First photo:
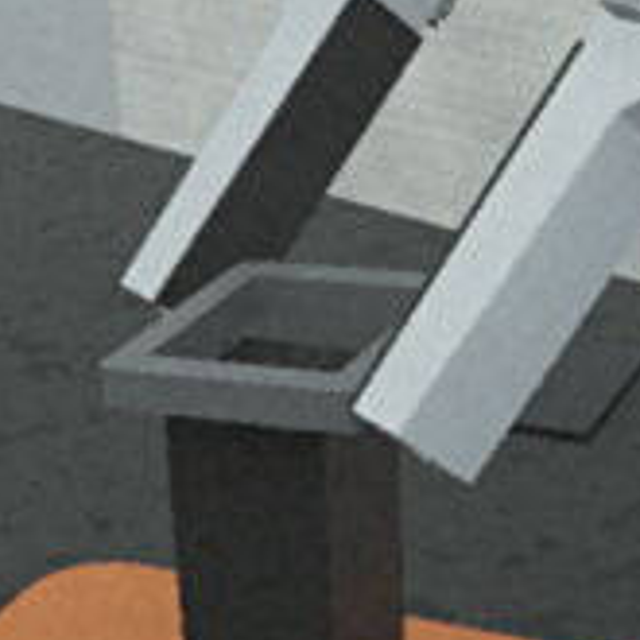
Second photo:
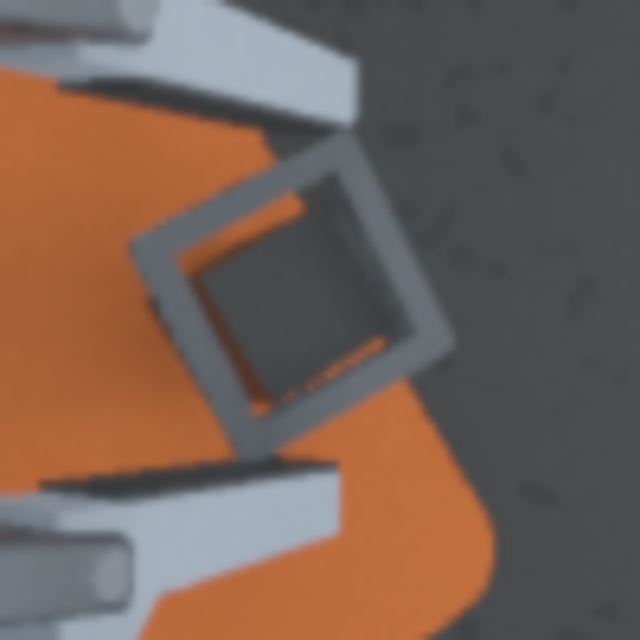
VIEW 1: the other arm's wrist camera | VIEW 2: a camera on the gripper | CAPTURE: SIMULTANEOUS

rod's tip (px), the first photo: (281, 379)
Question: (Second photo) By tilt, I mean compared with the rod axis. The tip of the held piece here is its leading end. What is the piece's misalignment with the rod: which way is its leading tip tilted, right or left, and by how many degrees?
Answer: Left, 3.4 degrees
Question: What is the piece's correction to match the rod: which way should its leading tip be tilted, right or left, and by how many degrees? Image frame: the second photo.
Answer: Right, 3.4 degrees
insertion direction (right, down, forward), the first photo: [0.02, 0.93, 0.37]
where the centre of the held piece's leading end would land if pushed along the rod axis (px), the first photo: (300, 377)
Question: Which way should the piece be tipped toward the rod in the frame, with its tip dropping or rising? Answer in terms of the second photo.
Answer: dropping
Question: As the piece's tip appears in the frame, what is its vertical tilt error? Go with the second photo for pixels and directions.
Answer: Tip tilted up
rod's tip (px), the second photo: (299, 303)
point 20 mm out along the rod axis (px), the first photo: (270, 174)
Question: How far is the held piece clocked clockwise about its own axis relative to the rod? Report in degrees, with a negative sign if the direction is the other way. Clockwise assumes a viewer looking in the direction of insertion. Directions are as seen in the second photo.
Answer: 3.0
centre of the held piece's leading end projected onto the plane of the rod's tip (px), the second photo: (285, 296)
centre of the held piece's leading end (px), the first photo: (300, 362)
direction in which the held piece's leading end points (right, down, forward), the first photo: [0.10, 0.93, 0.35]
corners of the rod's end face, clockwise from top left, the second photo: (199, 277), (323, 202), (397, 327), (276, 405)
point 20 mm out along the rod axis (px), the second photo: (344, 294)
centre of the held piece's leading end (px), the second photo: (287, 295)
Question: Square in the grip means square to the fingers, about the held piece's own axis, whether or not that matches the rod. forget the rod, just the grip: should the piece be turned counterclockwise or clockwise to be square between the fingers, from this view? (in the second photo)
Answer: clockwise
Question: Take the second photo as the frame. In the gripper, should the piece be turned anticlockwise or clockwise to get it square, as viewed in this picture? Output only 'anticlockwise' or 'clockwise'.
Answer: clockwise
